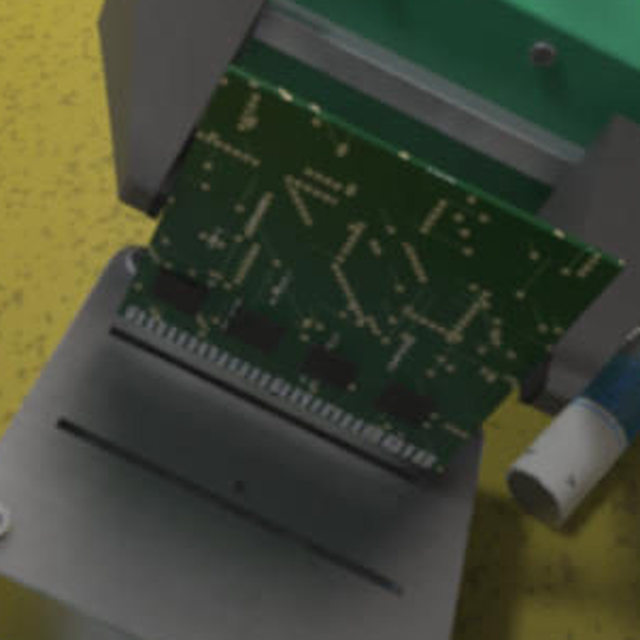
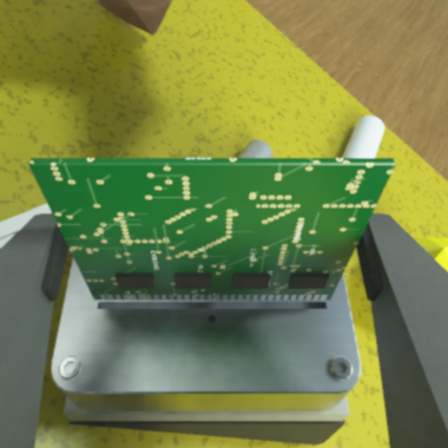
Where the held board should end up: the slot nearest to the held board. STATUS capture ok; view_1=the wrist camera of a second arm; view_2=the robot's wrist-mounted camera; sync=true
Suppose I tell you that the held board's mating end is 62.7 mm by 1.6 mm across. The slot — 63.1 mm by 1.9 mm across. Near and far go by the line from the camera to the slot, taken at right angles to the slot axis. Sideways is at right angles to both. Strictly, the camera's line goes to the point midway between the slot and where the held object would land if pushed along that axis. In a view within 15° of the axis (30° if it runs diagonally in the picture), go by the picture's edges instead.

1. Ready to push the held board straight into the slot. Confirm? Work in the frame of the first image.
Yes. It's lined up and straight, so push it straight in.

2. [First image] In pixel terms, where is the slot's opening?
[268, 407]

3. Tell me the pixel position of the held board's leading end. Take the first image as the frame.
[279, 391]

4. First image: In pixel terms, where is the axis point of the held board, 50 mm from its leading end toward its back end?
[395, 214]

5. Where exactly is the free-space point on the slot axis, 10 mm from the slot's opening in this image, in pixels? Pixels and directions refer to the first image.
[287, 378]

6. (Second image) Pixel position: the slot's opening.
[212, 305]

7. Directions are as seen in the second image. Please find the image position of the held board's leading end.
[212, 297]

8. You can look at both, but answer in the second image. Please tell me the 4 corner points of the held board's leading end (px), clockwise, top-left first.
[99, 294], [325, 294], [326, 300], [98, 300]

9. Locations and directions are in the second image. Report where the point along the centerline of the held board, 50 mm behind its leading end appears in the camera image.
[212, 195]

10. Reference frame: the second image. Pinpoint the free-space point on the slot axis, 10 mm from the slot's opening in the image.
[212, 290]

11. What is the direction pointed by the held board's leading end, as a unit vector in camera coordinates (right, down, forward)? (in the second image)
[0.00, 0.66, 0.75]

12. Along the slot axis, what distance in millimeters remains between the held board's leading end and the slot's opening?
5.7 mm

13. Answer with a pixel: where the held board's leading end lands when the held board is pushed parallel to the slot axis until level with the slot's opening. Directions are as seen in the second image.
[212, 305]

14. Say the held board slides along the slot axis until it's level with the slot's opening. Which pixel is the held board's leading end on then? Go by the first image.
[268, 407]
